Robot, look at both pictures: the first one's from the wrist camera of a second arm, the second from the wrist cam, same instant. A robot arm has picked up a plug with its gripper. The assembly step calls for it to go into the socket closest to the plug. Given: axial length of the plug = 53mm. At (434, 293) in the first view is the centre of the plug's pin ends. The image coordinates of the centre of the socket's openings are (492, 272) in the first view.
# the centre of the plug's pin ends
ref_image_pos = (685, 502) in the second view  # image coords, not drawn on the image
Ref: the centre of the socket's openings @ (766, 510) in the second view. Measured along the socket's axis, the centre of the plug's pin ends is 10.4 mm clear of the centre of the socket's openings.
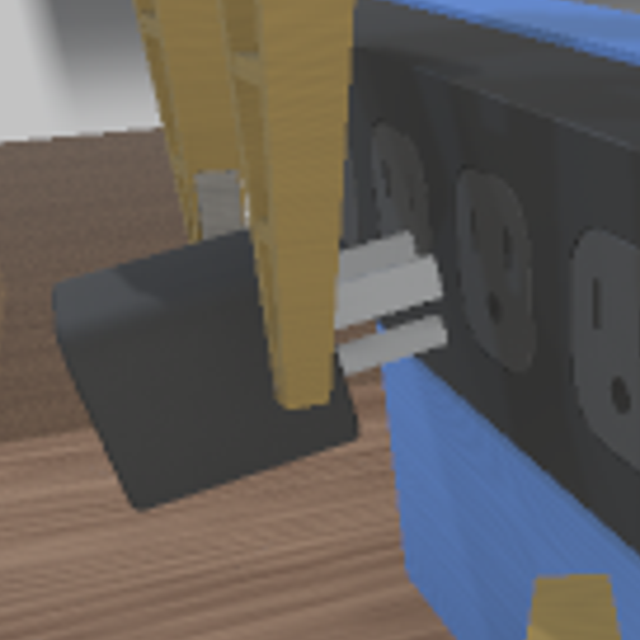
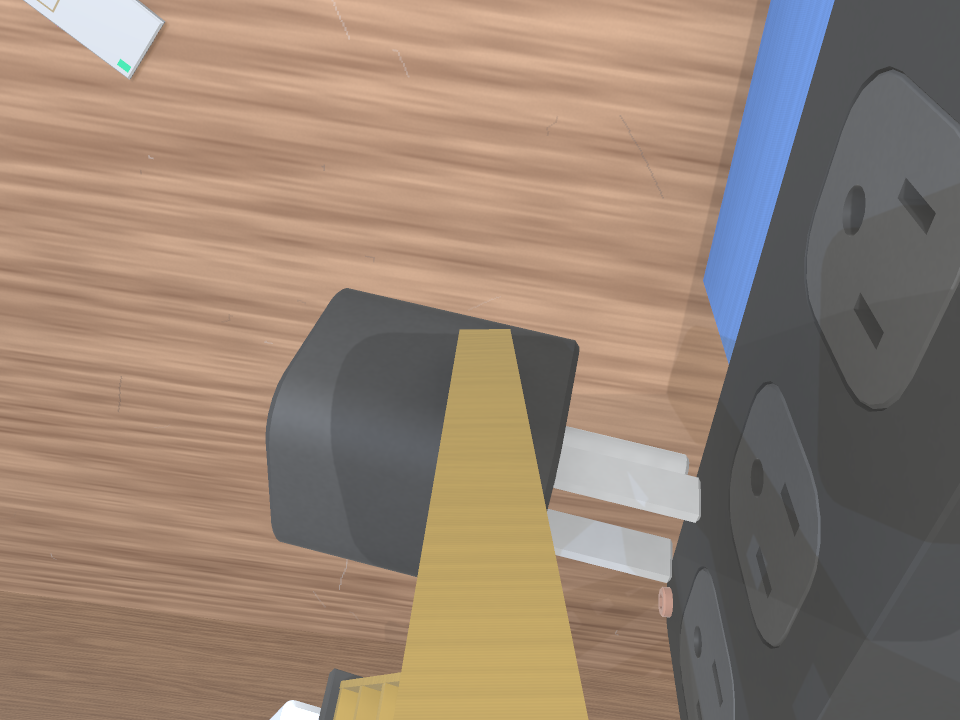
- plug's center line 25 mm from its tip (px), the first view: (280, 341)
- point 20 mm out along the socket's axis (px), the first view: (373, 294)
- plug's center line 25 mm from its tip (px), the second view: (505, 459)
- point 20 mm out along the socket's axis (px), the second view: (615, 501)
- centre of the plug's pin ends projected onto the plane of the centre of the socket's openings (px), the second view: (762, 507)
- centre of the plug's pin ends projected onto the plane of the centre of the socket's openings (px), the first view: (495, 282)
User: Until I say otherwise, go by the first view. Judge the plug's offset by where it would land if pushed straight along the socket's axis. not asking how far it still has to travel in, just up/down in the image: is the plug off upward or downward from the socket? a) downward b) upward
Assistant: a
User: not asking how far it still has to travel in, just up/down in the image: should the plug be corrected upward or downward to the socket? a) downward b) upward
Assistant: b
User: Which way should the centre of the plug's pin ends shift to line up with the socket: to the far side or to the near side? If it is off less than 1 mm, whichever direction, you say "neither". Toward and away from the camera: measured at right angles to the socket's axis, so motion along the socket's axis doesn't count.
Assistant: neither
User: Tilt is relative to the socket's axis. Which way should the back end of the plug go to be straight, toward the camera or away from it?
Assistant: Toward the camera, by 8°.
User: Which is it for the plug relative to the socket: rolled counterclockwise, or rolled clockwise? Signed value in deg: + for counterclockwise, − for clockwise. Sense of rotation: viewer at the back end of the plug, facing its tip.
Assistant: 0
